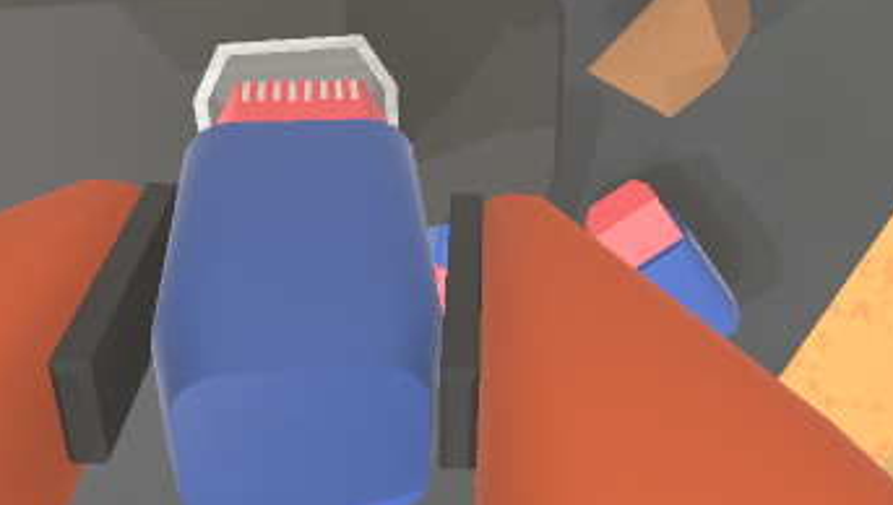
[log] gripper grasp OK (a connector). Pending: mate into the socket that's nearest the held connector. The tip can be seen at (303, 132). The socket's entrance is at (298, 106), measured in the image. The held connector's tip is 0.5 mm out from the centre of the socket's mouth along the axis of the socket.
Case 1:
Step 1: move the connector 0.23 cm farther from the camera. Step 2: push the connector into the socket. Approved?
Not yet. That move goes the wrong way. Tilt the connector's rear end 2.7° right, pivoting on its tip. Turn it 2.4° counterclockwise, as seen from its rear end. Shift the connector 0.23 cm closer to the camera. Then push it straight in.

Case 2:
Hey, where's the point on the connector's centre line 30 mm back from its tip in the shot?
(304, 346)

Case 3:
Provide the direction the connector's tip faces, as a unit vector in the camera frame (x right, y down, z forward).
[-0.19, -0.52, 0.83]

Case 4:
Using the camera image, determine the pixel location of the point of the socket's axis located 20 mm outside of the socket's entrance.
(312, 235)

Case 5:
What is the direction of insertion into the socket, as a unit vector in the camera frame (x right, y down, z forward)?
[-0.24, -0.54, 0.81]

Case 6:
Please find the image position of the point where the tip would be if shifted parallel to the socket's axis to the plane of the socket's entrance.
(303, 129)

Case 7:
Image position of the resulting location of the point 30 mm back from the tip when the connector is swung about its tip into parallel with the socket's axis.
(328, 356)
